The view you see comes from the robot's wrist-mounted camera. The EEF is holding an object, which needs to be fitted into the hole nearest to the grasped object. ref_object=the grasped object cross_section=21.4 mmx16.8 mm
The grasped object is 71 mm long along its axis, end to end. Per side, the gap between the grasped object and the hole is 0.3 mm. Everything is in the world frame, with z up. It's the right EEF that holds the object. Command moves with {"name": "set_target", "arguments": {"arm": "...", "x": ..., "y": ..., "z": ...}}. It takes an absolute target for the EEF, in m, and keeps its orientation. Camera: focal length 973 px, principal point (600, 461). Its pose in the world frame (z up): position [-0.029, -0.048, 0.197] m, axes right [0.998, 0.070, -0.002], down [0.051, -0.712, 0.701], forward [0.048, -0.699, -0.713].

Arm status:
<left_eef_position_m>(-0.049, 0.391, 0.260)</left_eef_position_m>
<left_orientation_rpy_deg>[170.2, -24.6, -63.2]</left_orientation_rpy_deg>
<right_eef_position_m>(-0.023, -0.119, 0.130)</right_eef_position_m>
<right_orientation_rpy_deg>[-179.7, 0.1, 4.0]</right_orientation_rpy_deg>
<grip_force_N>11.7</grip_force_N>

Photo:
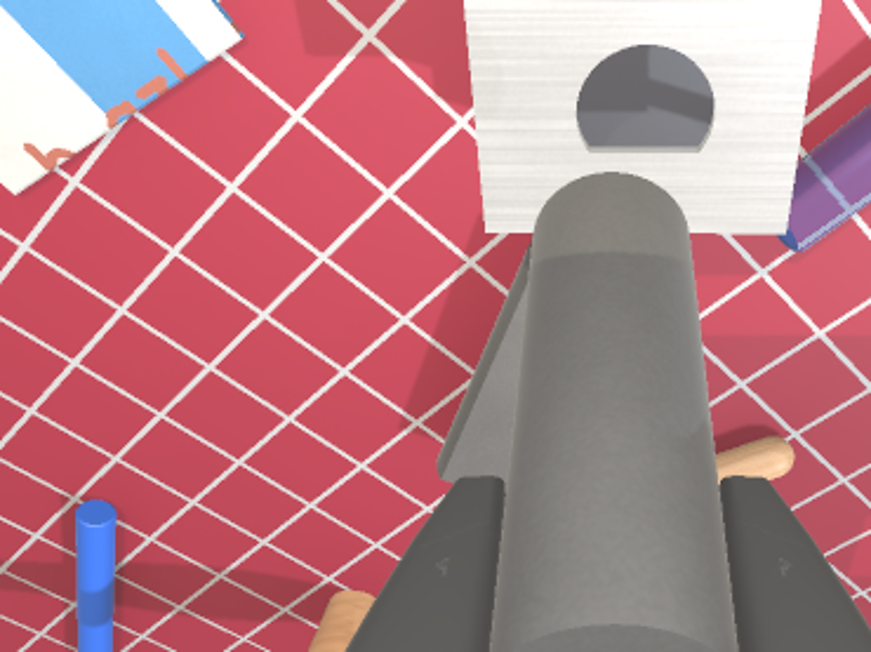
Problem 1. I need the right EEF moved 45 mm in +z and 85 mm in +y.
{"name": "set_target", "arguments": {"arm": "right", "x": -0.023, "y": -0.034, "z": 0.175}}
